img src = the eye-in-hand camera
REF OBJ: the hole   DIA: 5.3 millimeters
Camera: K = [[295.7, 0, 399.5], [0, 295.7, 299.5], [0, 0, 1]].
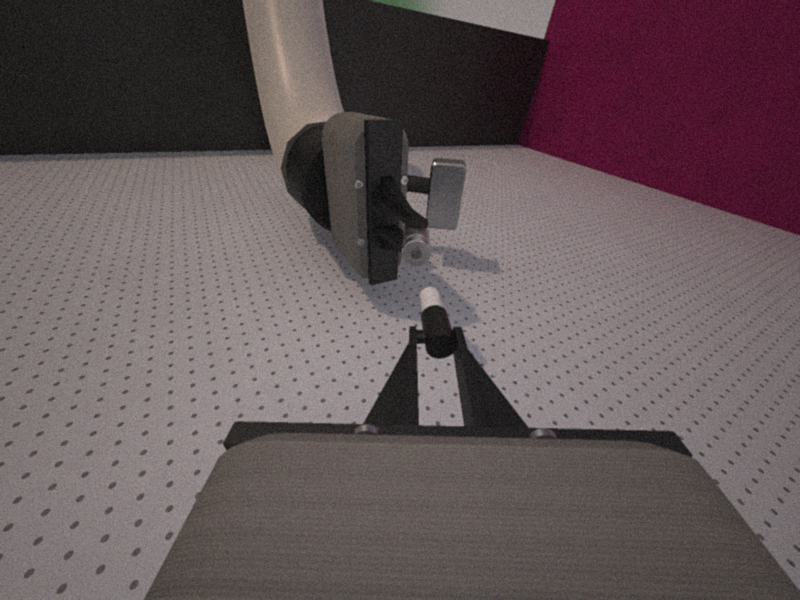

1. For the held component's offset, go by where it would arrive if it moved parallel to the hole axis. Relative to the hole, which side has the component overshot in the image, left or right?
Right
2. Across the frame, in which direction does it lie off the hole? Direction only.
right
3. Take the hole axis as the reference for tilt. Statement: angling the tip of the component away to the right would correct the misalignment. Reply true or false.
true
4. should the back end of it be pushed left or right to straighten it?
left
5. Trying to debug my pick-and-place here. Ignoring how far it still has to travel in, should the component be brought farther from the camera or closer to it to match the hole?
Closer
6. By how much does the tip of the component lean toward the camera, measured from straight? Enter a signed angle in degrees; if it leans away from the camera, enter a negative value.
-3°
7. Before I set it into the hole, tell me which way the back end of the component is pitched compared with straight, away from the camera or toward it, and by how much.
Toward the camera by 3°
